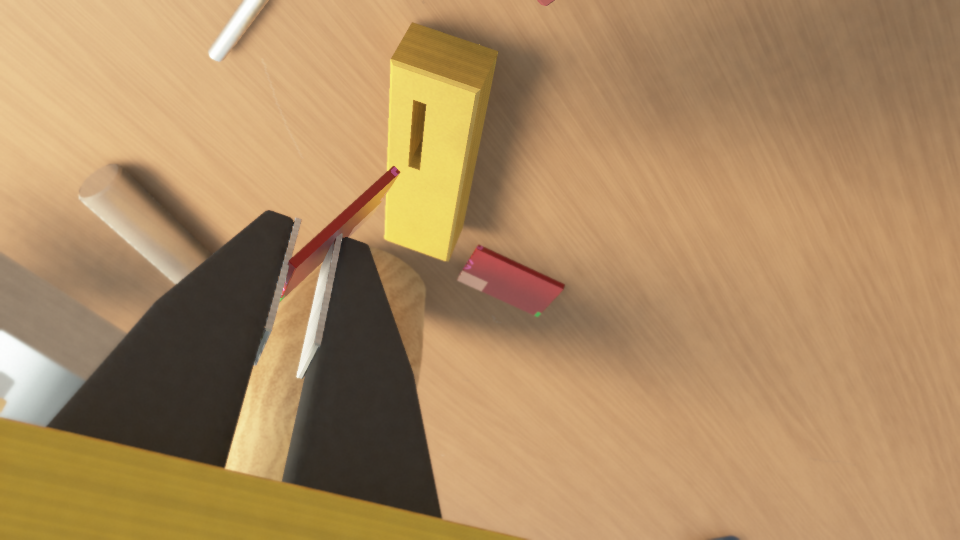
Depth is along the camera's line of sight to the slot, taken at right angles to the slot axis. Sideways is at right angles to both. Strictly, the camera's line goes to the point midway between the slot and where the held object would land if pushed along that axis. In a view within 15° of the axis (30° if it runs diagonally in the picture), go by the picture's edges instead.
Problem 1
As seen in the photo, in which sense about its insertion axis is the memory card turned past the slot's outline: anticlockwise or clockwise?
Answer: clockwise

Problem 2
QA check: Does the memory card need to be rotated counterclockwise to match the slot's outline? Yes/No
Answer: Yes

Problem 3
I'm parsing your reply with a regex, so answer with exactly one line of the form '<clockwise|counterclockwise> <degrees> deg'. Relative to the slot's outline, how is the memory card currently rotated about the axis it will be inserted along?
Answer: clockwise 18 deg

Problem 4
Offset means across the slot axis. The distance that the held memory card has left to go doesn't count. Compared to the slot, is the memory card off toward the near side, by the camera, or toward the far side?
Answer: Toward the near side, 4.3 mm.

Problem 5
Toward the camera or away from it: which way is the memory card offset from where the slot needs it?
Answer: Toward

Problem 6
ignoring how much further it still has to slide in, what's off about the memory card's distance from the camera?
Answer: it's too close

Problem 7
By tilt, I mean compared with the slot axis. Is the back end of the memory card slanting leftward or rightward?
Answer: It slants leftward.

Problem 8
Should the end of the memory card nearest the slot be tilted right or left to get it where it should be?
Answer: left
